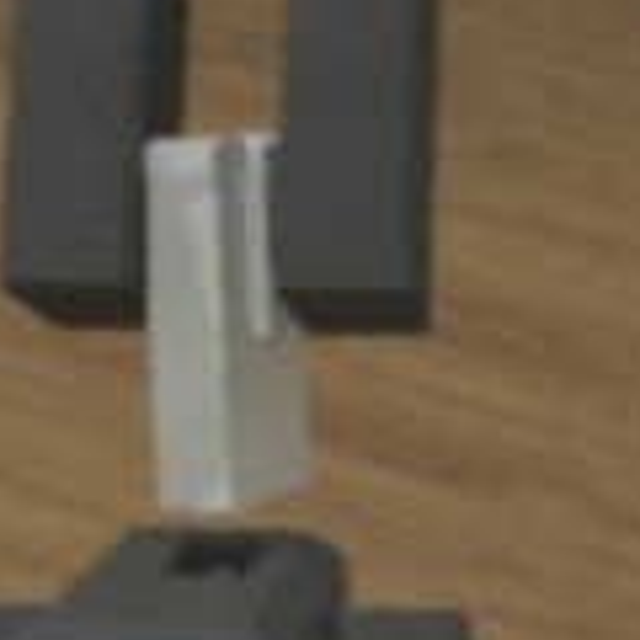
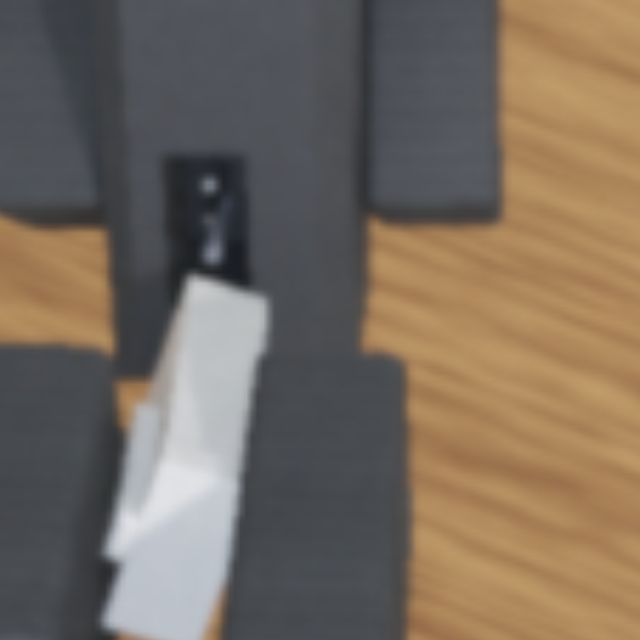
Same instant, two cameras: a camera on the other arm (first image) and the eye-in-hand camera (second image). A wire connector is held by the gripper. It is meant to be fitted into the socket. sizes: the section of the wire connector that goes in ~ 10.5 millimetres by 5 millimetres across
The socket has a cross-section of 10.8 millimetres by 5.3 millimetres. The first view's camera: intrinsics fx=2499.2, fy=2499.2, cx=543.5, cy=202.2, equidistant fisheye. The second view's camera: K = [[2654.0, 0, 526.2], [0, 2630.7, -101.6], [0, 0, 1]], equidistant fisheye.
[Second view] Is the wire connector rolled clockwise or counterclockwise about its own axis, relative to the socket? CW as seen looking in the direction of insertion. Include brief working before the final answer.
Across its tip, its midline runs from [166, 342] to [242, 365]
Matched to the socket, that would run from [165, 354] to [244, 354]
So it's rolled about 20° clockwise
Answer: clockwise
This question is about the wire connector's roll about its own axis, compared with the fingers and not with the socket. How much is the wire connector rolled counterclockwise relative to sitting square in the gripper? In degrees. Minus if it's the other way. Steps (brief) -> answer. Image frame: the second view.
Across its tip, its midline runs from [166, 342] to [242, 365]
Square in the fingers, that would run from [165, 354] to [244, 353]
So it's rolled about 20° clockwise
Answer: -20
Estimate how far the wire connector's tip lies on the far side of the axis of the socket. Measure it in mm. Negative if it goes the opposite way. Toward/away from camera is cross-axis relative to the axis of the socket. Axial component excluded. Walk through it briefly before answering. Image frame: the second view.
The second view: tip at [204, 354], socket at [207, 231]
The first view: tip at [236, 501], socket at [214, 558]
Let g be the gap along the axis, d the offset away from the second view's camera, and s the offset to the right in the second view
s ≈ 1.8 mm
In the second view it looks 7.6 mm out along the axis: 0.48 g + 0.88 d - 0.01 s = 7.6
In the first view it looks 3.6 mm out along the axis: 0.98 g + 0.17 d + 0.08 s = 3.6
Solving: g = 2.2 mm, d = 7.4 mm
Answer: +7.4
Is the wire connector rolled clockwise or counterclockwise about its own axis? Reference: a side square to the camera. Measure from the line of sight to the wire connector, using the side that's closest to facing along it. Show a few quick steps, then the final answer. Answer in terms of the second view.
Across its tip, its midline runs from [166, 342] to [242, 365]
Square to the camera, that would run from [165, 348] to [243, 359]
So it's rolled about 11° clockwise
Answer: clockwise
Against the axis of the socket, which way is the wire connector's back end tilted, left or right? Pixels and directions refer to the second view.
right
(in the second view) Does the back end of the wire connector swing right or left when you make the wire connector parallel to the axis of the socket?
left
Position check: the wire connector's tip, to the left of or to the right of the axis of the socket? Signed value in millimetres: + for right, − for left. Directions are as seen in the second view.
+1.8
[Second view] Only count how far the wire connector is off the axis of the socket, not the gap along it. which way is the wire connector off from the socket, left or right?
right
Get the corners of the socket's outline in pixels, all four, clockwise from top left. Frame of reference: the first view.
[186, 540], [269, 543], [245, 576], [155, 573]
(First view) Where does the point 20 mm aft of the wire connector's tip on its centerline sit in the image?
[219, 185]
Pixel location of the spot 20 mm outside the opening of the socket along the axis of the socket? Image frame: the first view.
[215, 227]
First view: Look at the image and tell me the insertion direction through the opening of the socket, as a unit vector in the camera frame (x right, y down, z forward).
[-0.02, 1.00, 0.05]
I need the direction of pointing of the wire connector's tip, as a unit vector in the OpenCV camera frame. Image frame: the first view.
[0.04, 1.00, 0.04]
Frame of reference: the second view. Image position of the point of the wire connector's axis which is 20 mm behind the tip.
[182, 529]
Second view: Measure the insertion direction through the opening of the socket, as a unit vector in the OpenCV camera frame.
[0.01, -0.34, 0.94]
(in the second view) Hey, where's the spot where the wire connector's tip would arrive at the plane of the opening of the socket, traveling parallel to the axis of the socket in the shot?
[208, 337]
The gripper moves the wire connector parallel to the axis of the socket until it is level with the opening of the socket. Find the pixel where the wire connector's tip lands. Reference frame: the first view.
[236, 535]
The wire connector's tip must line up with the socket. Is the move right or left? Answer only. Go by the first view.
left
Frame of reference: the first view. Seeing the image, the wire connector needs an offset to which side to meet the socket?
The left
